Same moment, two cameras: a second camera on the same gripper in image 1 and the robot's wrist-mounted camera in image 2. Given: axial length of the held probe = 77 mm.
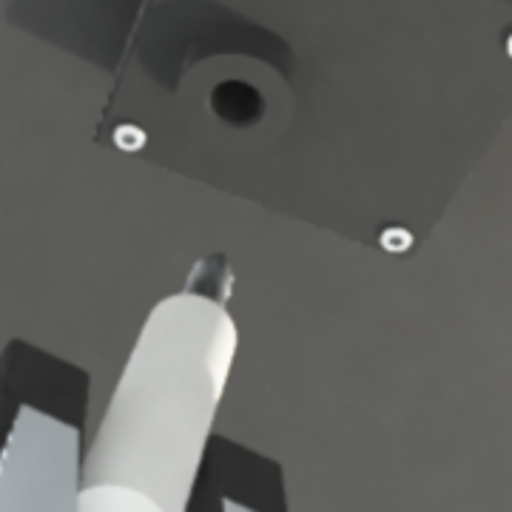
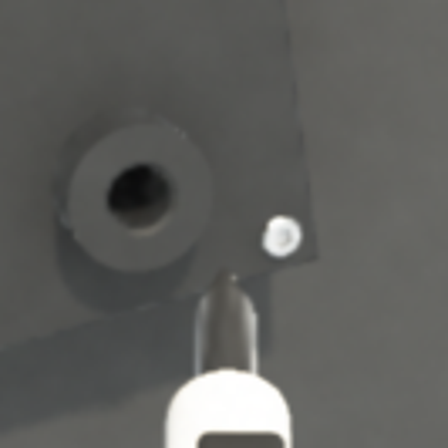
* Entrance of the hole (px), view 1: [234, 104]
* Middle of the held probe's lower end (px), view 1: [220, 254]
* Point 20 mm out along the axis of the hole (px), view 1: [216, 185]
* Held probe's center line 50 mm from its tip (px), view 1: [159, 416]
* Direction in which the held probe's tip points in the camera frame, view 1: [0.18, -0.45, 0.87]
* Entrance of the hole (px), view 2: [141, 199]
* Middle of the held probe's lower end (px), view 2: [224, 270]
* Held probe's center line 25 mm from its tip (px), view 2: [227, 403]
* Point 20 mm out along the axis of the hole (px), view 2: [191, 249]
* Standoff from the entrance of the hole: 34.6 mm
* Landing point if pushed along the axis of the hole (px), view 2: [133, 179]
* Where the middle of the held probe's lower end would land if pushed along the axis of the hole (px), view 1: [252, 107]
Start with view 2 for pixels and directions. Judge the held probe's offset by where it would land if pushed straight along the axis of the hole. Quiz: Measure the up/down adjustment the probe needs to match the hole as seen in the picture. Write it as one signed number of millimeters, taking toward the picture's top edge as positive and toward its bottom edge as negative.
-2.6 mm
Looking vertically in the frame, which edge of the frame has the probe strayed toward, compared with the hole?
The top edge
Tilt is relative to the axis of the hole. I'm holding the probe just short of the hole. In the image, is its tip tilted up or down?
Up
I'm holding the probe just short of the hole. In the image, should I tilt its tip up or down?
Down
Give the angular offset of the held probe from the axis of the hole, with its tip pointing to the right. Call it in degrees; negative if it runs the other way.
18
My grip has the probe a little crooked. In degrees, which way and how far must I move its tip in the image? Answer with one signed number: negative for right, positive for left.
18°
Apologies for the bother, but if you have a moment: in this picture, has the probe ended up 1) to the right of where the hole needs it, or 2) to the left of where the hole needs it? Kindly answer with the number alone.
2
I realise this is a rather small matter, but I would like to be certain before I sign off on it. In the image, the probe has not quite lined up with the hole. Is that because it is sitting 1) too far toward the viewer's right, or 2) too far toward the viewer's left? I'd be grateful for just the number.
2
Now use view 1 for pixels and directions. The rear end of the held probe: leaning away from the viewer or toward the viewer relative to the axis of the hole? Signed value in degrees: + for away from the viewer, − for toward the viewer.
-21
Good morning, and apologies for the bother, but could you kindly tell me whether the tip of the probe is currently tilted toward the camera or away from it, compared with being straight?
Away
